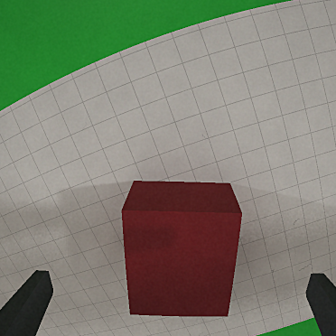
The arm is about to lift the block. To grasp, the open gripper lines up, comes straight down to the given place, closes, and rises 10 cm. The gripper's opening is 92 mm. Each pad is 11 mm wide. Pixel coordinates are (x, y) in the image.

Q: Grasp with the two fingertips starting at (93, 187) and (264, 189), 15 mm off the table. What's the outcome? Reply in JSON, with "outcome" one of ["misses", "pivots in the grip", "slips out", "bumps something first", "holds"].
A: {"outcome": "holds"}
